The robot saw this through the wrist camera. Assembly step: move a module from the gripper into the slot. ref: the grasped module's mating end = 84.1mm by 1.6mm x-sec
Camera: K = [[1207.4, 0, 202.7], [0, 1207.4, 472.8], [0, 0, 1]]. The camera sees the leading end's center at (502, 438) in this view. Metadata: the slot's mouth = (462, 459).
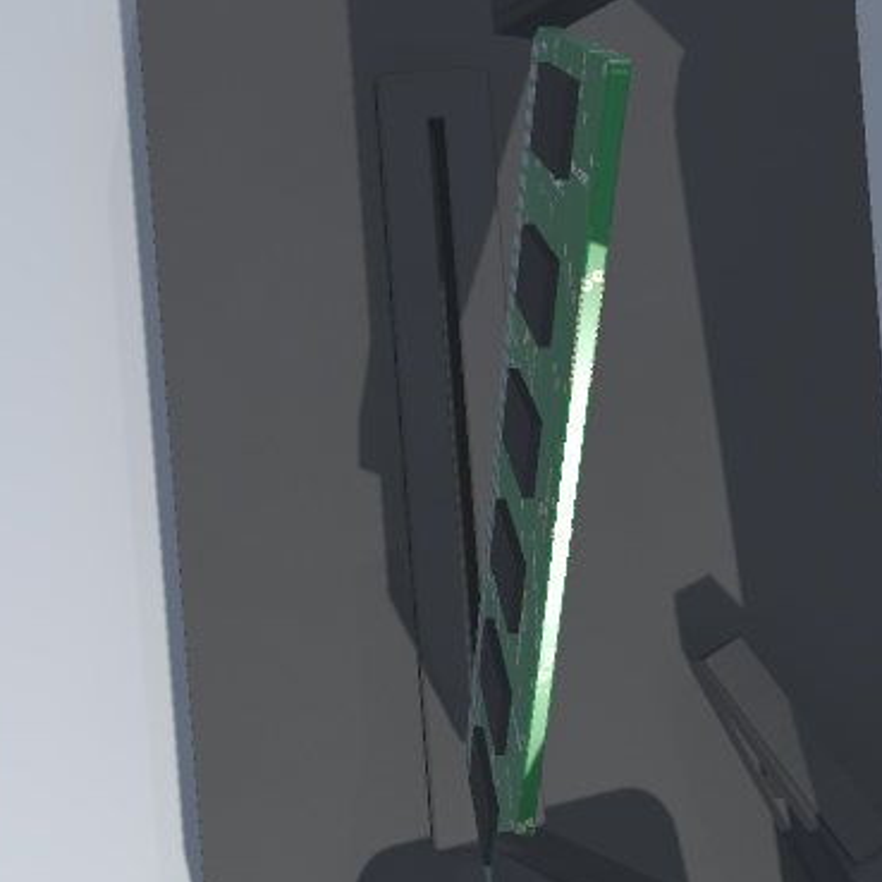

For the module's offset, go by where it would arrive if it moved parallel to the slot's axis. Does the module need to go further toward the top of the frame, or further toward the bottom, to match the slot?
Further toward the bottom
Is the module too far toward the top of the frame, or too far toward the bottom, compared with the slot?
Too far toward the top
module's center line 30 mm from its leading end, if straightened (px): (602, 428)
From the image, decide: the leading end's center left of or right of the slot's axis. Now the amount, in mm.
0 mm
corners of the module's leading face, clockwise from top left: (532, 46), (549, 45), (479, 742), (466, 742)
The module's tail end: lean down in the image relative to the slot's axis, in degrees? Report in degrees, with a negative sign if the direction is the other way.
+24
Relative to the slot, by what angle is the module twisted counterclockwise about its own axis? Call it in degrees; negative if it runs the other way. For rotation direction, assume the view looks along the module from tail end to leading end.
-4
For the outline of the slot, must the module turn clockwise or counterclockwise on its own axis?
counterclockwise
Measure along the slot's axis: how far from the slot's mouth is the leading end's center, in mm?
Unclear when looking along the axis: probably 5 to 22 mm. A side view would settle it.
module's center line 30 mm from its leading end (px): (550, 575)
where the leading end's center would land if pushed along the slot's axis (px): (460, 443)
